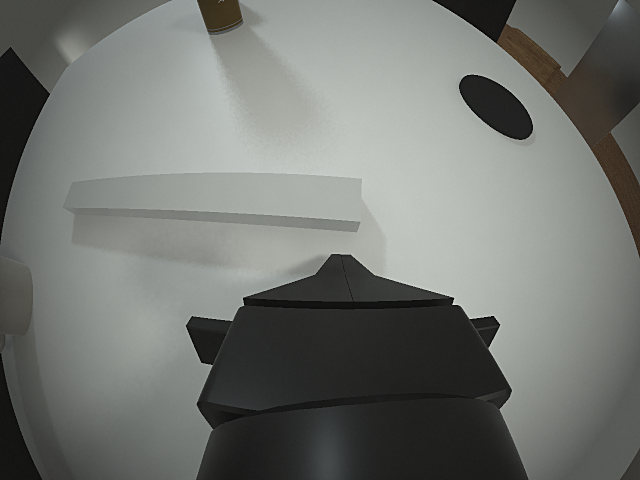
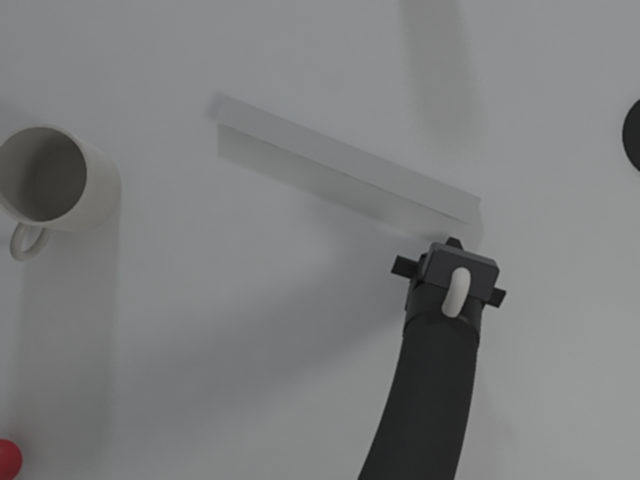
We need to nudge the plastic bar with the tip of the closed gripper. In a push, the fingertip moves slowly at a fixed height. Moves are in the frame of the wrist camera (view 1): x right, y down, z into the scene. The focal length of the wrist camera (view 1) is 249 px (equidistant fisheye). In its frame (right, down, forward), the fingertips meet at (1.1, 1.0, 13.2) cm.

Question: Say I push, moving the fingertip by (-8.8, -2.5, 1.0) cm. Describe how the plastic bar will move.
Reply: It slides along with almost no turn.
